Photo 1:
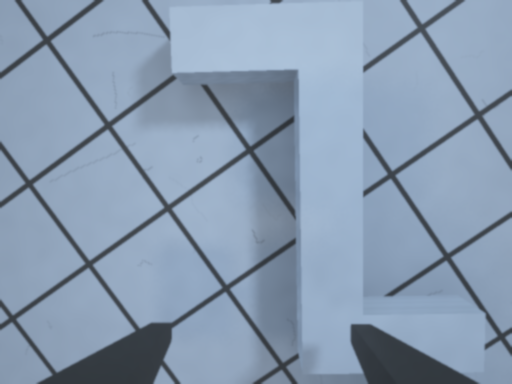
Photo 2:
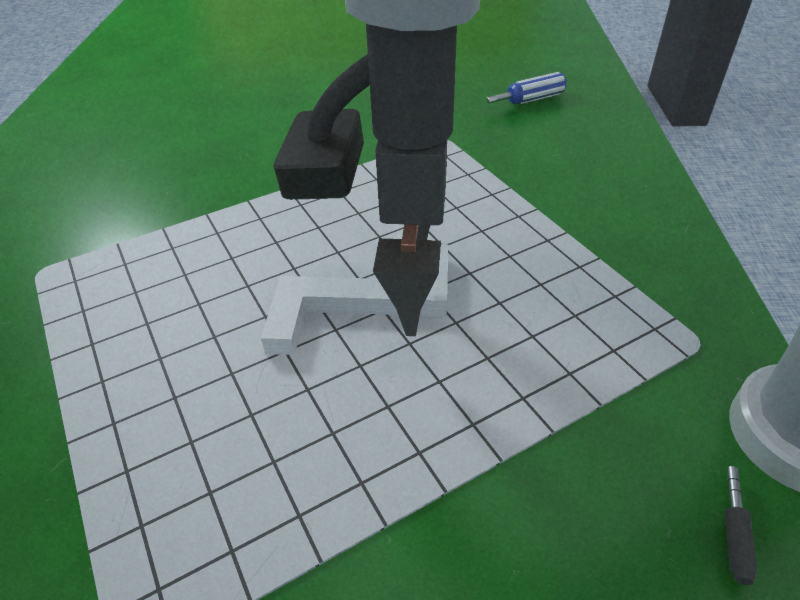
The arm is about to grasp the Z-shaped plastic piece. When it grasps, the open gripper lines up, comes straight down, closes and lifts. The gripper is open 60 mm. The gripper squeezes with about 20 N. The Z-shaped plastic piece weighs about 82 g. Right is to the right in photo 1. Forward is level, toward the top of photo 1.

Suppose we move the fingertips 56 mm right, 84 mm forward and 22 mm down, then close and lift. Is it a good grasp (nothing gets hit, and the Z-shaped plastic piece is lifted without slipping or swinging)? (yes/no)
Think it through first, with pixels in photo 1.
Open fingertips: (330, 91) and (489, 90)
Their height above the table: 10 mm
Way in: a finger hits the Z-shaped plastic piece at (334, 94).
Answer: no
